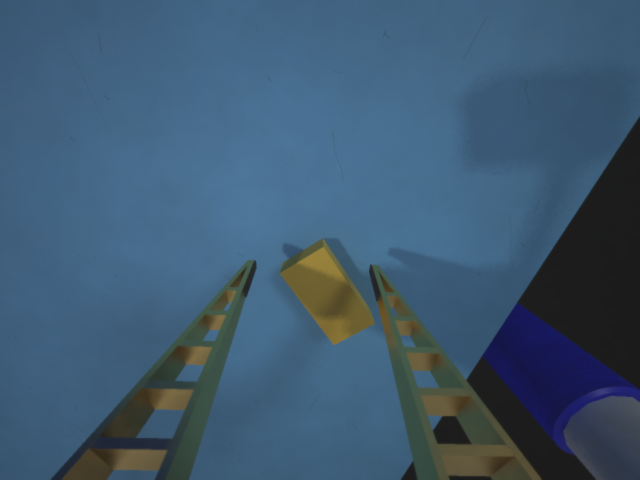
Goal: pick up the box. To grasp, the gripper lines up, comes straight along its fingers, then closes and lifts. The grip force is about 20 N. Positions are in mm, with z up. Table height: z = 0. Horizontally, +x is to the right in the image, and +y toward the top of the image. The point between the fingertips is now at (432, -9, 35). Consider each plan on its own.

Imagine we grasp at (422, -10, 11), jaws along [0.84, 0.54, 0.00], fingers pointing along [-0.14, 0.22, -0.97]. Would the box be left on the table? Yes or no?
No

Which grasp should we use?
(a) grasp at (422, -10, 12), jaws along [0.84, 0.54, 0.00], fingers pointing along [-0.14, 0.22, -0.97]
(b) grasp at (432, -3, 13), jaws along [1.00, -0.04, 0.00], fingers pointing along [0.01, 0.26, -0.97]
(a)

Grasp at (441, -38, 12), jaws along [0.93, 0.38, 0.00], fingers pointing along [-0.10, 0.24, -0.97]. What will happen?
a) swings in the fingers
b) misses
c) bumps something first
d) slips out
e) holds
e

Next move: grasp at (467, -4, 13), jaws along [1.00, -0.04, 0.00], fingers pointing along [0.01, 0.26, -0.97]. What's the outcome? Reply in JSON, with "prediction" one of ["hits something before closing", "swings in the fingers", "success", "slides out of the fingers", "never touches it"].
{"prediction": "hits something before closing"}

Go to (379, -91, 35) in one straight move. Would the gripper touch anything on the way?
No.

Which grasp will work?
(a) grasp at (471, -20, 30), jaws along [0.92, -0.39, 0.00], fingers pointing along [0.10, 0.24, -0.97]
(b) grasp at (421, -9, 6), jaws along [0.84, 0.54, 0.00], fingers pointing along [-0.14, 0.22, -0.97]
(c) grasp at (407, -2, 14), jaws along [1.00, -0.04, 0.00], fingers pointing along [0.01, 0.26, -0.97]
(b)

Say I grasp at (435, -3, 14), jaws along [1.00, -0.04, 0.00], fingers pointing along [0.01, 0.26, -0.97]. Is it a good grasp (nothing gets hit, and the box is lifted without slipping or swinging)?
No

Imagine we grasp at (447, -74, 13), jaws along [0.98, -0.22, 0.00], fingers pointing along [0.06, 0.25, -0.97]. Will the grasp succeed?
No

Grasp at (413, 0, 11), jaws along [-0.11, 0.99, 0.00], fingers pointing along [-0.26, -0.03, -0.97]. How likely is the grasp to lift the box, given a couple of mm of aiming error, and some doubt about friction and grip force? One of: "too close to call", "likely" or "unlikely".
unlikely

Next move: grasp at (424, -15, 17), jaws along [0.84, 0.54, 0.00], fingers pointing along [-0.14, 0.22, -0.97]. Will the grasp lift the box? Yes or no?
Yes
